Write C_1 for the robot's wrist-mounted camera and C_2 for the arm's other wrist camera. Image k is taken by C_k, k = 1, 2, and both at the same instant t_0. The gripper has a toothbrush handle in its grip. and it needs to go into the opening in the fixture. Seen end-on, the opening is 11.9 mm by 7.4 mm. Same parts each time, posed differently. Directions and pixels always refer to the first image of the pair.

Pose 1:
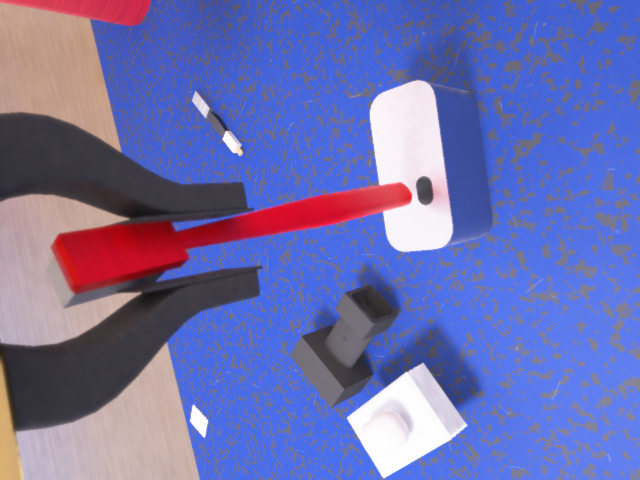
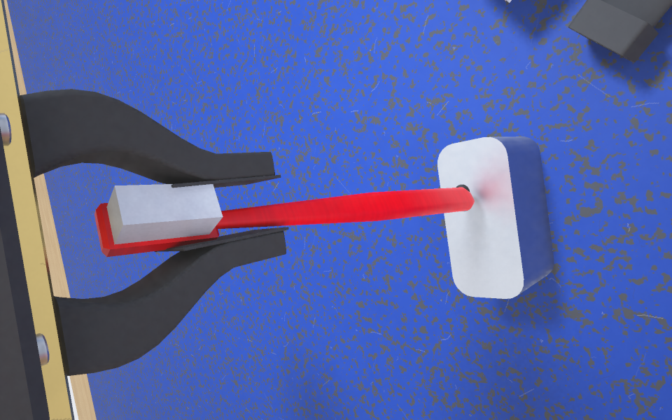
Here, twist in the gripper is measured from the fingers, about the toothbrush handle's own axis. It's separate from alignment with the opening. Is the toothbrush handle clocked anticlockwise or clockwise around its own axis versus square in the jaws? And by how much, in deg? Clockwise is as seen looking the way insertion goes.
Anticlockwise, 25°
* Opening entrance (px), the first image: (424, 190)
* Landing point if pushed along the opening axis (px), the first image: (413, 192)
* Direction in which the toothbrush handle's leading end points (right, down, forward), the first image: [0.60, -0.18, 0.78]

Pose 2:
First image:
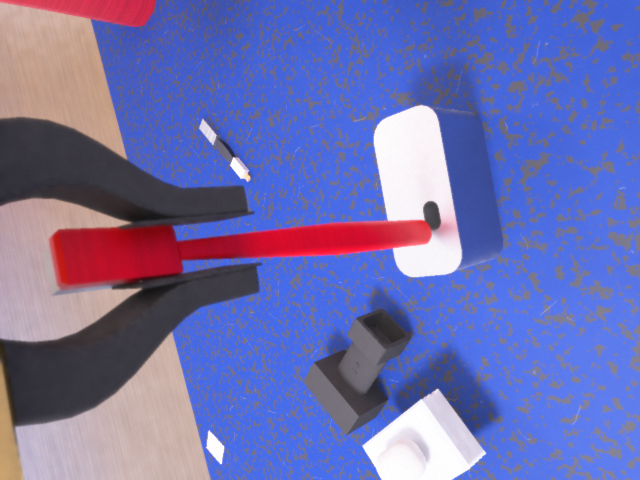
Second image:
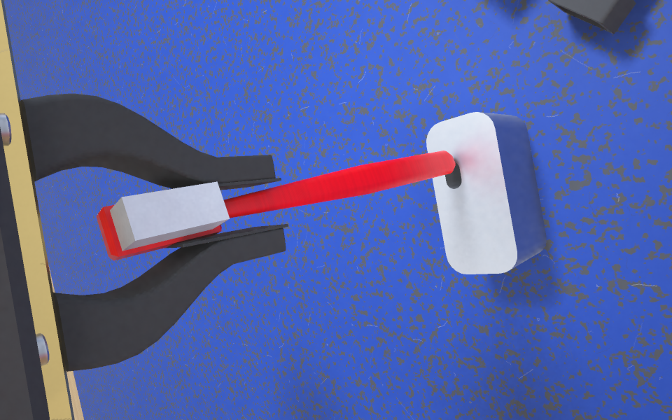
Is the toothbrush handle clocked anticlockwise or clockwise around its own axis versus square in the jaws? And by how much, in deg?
Anticlockwise, 13°
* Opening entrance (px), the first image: (431, 215)
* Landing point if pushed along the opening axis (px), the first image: (431, 230)
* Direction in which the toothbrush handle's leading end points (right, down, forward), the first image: [0.67, -0.06, 0.74]
